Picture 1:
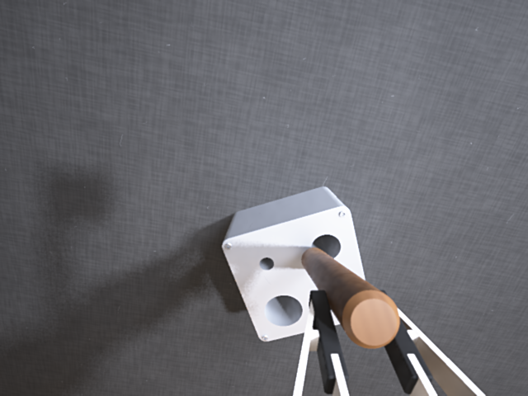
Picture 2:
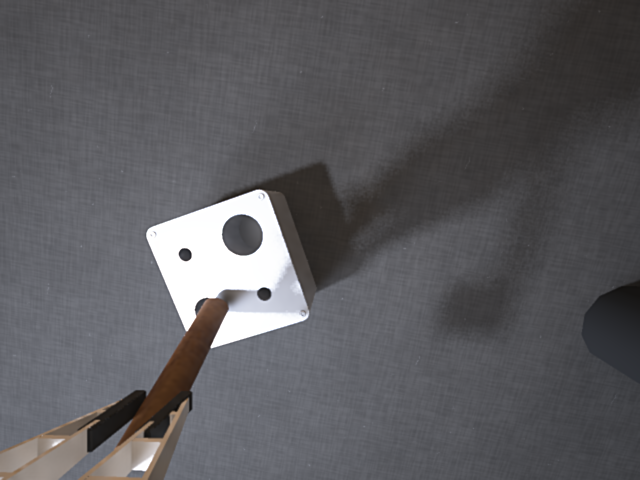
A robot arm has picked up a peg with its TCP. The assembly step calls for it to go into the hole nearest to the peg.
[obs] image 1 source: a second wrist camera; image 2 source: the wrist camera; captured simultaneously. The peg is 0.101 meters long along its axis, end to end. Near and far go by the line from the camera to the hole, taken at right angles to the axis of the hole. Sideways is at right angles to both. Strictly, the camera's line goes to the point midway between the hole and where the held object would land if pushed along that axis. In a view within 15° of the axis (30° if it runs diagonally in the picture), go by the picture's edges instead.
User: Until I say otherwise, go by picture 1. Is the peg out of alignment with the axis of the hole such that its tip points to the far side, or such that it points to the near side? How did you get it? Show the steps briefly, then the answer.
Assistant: If it were straight, the peg would be seen about 33° from end-on
It's seen about 15° from end-on
Its back end leans 33 - 15 = 18° to the near side, so its tip points to the far side
=> far side

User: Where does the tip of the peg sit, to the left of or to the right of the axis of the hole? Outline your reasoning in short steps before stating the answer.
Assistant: Tip at (313, 259), hole at (325, 247)
Gap along the axis ≈ 5.2 mm
Pushed straight in, it lands at (312, 255)
Its miss has a component of 15.9 px left
Scale that way ≈ 1.35 px/mm
Offset = 15.9 / 1.35 = 11.8 mm
=> left

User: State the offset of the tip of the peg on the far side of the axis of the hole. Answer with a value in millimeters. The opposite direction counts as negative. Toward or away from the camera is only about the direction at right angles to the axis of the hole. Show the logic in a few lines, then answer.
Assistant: Picture 1: tip at (313, 259), hole at (325, 247)
Picture 2: tip at (217, 305), hole at (208, 311)
Let g be the gap along the axis, d the offset away from picture 1's camera, and s the offset to the right in picture 1
s ≈ -11.7 mm
In picture 1 it looks 4.0 mm out along the axis: 0.52 g + 0.86 d + 0.05 s = 4.0
In picture 2 it looks -7.2 mm out along the axis: 0.54 g - 0.22 d + 0.81 s = -7.2
Solving: g = 5.1 mm, d = 2.2 mm
=> 2.2

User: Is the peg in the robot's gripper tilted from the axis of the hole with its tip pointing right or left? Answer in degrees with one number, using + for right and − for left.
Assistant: -8
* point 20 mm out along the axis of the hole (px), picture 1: (332, 262)
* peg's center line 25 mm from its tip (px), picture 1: (320, 267)
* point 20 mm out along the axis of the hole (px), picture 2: (195, 322)
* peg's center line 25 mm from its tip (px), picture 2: (203, 330)
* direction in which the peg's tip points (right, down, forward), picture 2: [0.04, -0.49, 0.87]
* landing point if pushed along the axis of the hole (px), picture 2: (220, 302)
